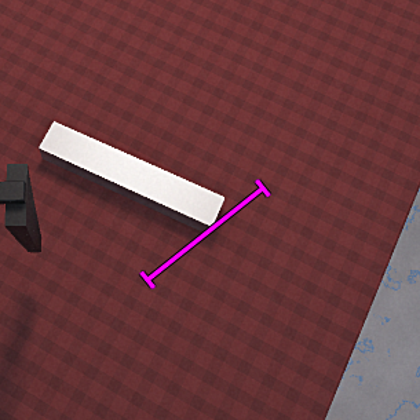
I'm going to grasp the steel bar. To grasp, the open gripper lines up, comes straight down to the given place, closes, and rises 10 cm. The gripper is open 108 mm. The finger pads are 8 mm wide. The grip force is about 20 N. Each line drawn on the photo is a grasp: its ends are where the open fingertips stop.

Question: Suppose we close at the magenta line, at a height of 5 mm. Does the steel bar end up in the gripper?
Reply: No
